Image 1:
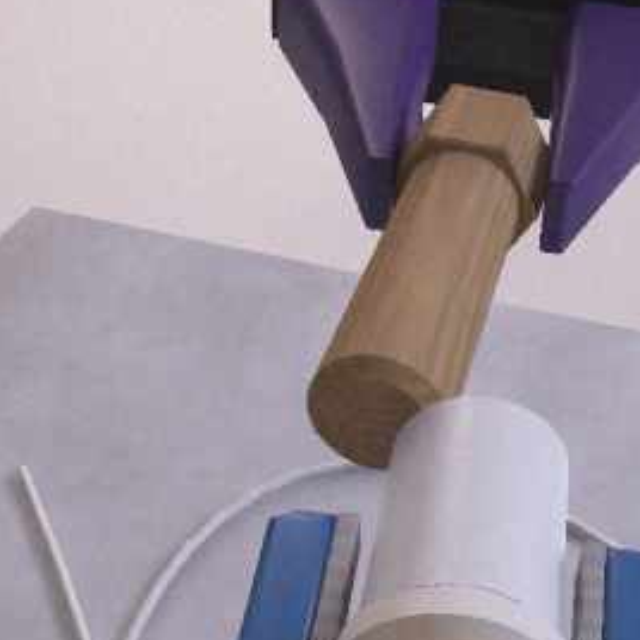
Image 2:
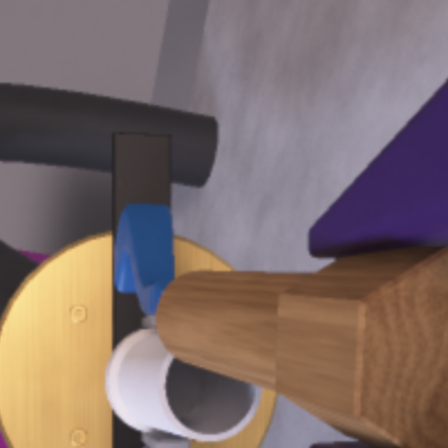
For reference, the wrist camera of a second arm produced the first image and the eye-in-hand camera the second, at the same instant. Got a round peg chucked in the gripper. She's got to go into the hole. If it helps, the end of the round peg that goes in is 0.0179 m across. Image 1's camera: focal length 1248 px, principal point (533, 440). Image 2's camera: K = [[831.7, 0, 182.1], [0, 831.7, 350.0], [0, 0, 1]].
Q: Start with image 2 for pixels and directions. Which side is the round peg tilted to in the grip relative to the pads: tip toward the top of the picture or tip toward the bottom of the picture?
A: up
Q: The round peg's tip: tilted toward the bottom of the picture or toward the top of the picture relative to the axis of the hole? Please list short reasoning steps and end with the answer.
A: Tip at (196, 317)
50 mm back along its center line: (327, 339)
If it were straight, that would be at (327, 302)
The difference has a component of 36.3 px toward the bottom of the picture
At about 7.41 px/mm, that's 36.3 / 7.41 = 4.9 mm
Its tail end leans asin(4.9 / 50) = 6° that way, so its tip points toward the top of the picture
Answer: up
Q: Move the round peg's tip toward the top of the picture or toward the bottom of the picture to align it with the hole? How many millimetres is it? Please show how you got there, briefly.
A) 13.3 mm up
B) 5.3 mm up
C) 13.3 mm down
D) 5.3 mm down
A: Tip at (196, 317), hole at (211, 385)
Gap along the axis ≈ 1.1 mm
Pushed straight in, it lands at (194, 317)
Its miss has a component of 68.6 px toward the top of the picture
Scale that way ≈ 5.17 px/mm
Offset = 68.6 / 5.17 = 13.3 mm
Answer: C
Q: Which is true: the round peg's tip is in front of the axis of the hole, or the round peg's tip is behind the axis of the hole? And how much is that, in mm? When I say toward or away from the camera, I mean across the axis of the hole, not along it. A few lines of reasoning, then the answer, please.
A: Image 2: tip at (196, 317), hole at (211, 385)
Image 1: tip at (374, 425), hole at (480, 465)
Let g be the gap along the axis, d the offset away from image 2's camera, and s the offset downward in image 2
s ≈ -13.3 mm
In image 2 it looks -4.2 mm out along the axis: 0.37 g + 0.92 d + 0.1 s = -4.2
In image 1 it looks 3.3 mm out along the axis: 0.66 g - 0.75 d = 3.3
Solving: g = 1.0 mm, d = -3.5 mm
Answer: 3.5 mm in front
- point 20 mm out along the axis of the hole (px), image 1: (492, 367)
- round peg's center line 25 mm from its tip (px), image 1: (419, 311)
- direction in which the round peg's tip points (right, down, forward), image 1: [-0.15, 0.63, -0.77]
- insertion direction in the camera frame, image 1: [-0.05, 0.64, -0.76]
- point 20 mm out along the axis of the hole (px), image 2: (254, 390)
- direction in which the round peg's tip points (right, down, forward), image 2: [-0.34, -0.10, 0.94]
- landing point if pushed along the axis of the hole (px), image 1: (372, 430)
